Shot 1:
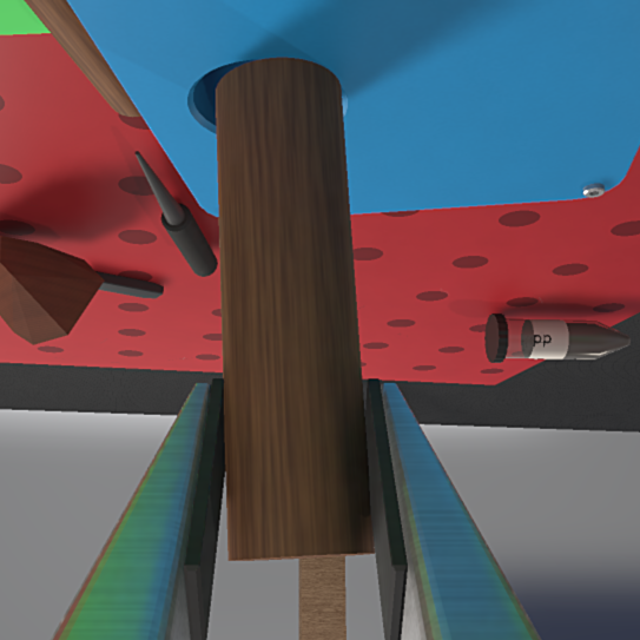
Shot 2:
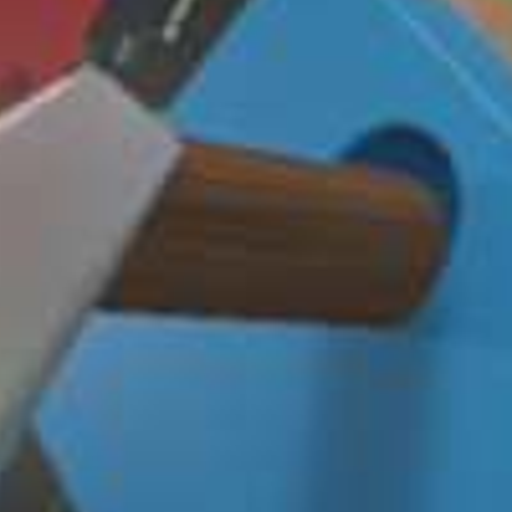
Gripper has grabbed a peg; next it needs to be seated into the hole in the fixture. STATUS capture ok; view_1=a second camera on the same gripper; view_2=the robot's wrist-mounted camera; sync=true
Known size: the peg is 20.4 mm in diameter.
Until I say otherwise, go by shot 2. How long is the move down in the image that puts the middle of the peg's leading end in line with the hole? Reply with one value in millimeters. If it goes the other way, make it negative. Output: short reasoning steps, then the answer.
Tip at (385, 251), hole at (383, 216)
Gap along the axis ≈ 0.7 mm
Pushed straight in, it lands at (388, 251)
Its miss has a component of 33.4 px down in the image
Scale that way ≈ 7.55 px/mm
Offset = 33.4 / 7.55 = 4.4 mm
So: -4.4
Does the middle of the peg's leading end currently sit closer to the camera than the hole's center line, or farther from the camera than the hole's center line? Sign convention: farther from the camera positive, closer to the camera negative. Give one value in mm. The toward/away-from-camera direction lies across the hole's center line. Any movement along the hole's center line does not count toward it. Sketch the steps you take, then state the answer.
Shot 2: tip at (385, 251), hole at (383, 216)
Shot 1: tip at (278, 94), hole at (267, 106)
Let g be the gap along the axis, d the offset away from shot 2's camera, and s the offset downward in shot 2
s ≈ 4.4 mm
In shot 2 it looks -1.4 mm out along the axis: 0.64 g + 0.77 d - 0.01 s = -1.4
In shot 1 it looks 1.7 mm across the axis (right is positive): 0.67 d + 0.74 s = 1.7
Solving: g = 0.7 mm, d = -2.3 mm
So: -2.3
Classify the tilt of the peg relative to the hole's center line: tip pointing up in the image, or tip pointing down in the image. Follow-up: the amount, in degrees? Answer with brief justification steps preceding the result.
Tip at (385, 251)
30 mm back along its center line: (218, 229)
If it were straight, that would be at (227, 221)
The difference has a component of 9.7 px down in the image
At about 8.8 px/mm, that's 9.7 / 8.8 = 1.1 mm
Its rear end leans asin(1.1 / 30) = 2° that way, so its tip points up in the image
So: Up, 2°
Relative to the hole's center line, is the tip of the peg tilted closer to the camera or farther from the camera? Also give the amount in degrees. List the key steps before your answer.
If it were straight, the peg would be seen about 39° from end-on
It's seen about 41° from end-on
Its rear end leans 41 - 39 = 2° farther from the camera, so its tip points closer to the camera
So: Closer, 2°
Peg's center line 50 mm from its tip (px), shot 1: (293, 398)
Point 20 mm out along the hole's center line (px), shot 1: (266, 216)
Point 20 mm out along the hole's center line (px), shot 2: (284, 194)
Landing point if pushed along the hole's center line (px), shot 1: (278, 90)
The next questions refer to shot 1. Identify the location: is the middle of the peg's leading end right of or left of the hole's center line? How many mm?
Right, 1.8 mm
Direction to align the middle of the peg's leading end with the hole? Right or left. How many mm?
Left, 1.8 mm
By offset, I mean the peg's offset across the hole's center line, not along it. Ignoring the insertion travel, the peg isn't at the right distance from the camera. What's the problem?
It's too close to the camera.
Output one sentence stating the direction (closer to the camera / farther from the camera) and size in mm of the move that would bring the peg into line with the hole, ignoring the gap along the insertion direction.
Move it 4.7 mm farther from the camera.
